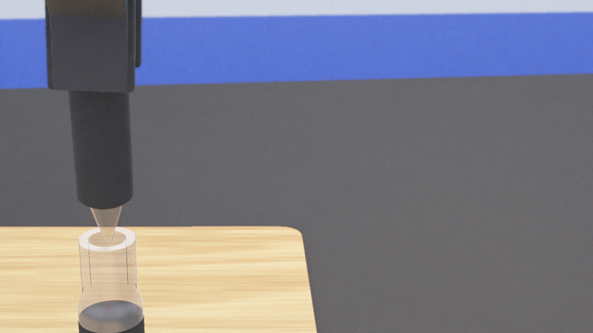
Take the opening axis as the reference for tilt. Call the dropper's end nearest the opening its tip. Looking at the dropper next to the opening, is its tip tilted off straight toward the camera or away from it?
Its tip is tilted off away from the camera.
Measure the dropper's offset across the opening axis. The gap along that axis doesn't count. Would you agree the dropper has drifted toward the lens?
Yes
